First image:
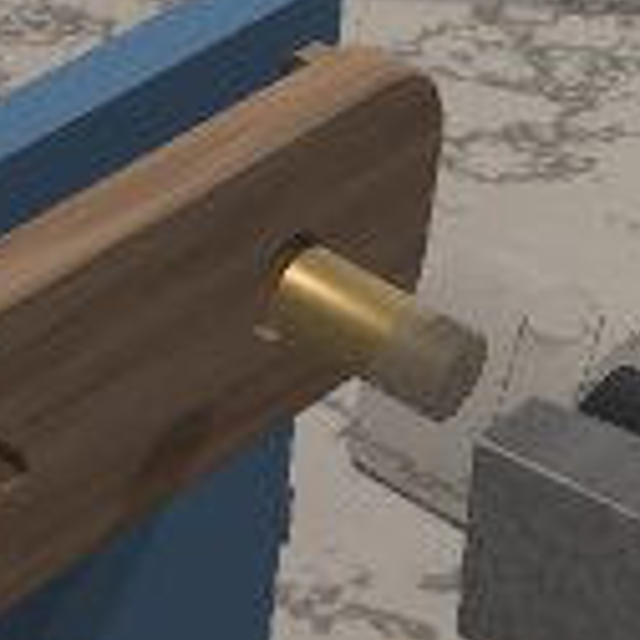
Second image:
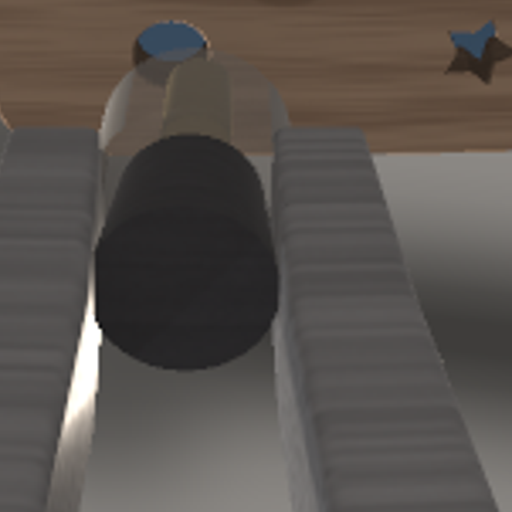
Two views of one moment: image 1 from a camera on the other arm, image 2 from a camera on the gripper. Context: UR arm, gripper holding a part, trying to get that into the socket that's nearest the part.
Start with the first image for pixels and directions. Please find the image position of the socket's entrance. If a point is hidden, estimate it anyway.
[287, 285]

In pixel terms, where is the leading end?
[296, 288]

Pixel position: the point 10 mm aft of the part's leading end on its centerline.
[412, 353]

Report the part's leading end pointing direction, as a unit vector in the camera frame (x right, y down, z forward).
[-0.77, -0.53, 0.37]

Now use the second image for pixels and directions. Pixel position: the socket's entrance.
[171, 55]

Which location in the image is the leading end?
[199, 87]

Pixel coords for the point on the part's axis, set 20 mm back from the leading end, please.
[192, 177]

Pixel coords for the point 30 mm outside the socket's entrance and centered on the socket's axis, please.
[168, 227]

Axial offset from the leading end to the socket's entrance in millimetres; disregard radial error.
3 mm

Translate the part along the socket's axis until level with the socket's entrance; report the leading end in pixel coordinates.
[199, 73]

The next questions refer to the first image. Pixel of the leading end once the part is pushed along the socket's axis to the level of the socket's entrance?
[265, 274]

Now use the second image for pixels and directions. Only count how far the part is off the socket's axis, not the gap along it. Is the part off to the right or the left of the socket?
It's off to the right.

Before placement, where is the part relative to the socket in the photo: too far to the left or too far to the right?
It's too far to the right.

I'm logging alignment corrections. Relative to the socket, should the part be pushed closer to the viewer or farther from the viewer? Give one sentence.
It should be pushed closer to the viewer.

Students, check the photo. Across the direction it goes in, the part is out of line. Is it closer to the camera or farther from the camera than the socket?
Farther

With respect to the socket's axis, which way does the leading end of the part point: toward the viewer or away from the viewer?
Away

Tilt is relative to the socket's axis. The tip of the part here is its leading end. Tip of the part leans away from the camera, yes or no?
Yes

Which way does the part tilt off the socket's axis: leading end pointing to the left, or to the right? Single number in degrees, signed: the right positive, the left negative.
2

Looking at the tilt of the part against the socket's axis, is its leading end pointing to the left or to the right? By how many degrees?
2° right

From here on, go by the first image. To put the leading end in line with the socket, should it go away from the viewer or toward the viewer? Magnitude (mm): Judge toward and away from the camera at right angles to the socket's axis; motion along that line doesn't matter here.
4 mm away

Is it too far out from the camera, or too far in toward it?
Too far in toward the camera, 4 mm.
